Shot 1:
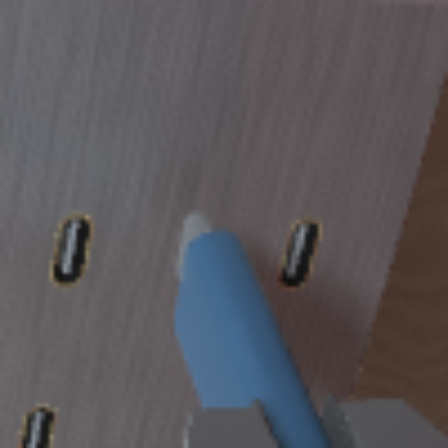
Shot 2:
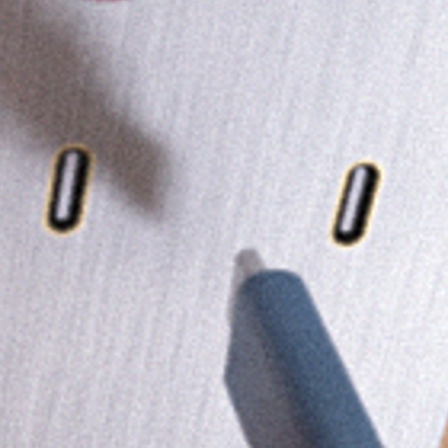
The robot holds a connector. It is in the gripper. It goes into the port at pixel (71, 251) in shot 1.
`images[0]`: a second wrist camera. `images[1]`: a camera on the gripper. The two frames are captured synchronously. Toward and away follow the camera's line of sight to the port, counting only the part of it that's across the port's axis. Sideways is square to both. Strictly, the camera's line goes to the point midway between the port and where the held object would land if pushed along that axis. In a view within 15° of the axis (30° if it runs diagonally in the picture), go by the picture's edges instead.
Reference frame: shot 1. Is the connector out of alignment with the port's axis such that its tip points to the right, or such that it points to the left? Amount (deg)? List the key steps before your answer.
Tip at [190, 244]
20 mm back along its center line: [238, 363]
If it were straight, that would be at [242, 361]
The difference has a component of 4.3 px to the left
At about 10.49 px/mm, that's 4.3 / 10.49 = 0.4 mm
Its rear end leans asin(0.4 / 20) = 1° that way, so its tip points to the right
Answer: Right, 1°
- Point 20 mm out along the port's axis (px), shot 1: [110, 365]
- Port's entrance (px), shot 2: [355, 204]
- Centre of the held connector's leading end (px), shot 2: [242, 285]
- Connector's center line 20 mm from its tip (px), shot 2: [303, 425]
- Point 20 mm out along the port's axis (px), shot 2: [423, 335]
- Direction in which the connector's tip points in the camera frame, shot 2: [-0.08, -0.51, 0.85]
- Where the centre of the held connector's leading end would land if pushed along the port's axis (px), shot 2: [227, 247]
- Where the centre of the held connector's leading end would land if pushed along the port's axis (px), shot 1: [176, 212]
